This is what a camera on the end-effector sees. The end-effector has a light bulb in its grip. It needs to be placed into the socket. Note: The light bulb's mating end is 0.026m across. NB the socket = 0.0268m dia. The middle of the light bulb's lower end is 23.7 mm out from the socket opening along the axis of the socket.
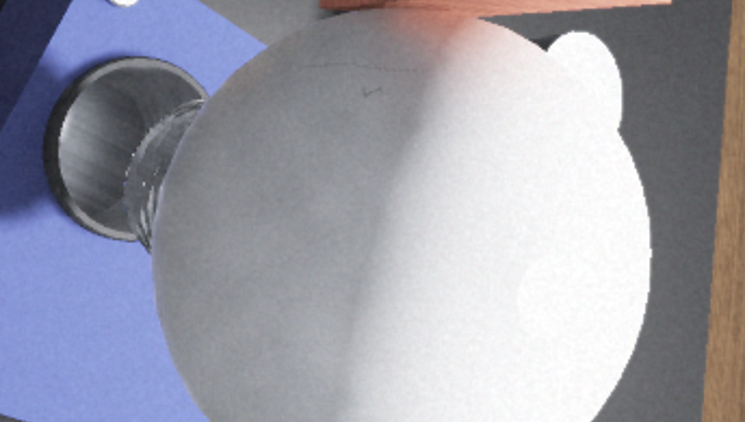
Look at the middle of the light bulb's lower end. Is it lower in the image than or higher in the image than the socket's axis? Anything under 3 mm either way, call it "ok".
Lower

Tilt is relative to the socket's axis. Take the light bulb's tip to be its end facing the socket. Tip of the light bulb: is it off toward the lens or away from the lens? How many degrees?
Away from the lens, 10°

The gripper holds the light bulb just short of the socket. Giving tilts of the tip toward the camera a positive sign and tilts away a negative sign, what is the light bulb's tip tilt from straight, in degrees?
-10°

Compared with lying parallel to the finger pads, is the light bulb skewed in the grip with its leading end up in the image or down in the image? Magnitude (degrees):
2° up

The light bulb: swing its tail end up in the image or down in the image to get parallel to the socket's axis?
Up

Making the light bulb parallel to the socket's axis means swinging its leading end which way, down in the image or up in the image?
Down

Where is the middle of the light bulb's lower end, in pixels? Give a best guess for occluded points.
[212, 187]

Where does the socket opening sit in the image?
[142, 148]

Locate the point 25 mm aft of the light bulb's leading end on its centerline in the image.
[281, 209]

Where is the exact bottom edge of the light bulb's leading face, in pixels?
[200, 269]

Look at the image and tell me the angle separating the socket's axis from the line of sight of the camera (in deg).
26

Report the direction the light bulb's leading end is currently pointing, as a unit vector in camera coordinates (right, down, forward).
[-0.54, -0.03, 0.84]

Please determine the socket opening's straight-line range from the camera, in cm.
17.0 cm

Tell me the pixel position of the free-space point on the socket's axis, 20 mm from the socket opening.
[205, 153]

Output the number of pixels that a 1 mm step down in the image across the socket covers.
6.3

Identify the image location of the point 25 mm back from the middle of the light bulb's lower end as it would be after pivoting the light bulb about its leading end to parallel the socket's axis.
[315, 200]
